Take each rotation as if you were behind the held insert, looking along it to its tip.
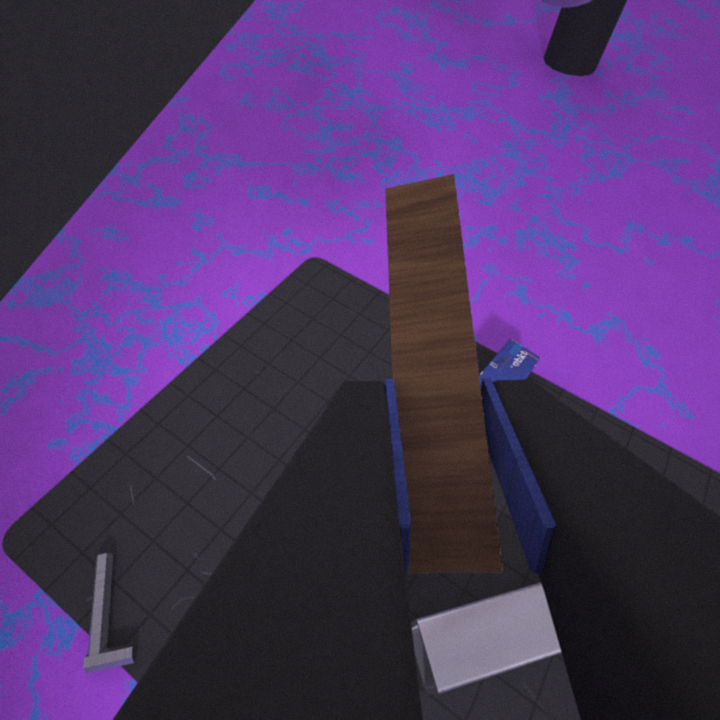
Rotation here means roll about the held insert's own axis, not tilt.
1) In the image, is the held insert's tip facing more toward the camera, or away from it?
away

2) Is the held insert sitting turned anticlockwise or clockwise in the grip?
anticlockwise

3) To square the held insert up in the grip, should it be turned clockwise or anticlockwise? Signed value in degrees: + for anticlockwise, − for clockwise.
-15
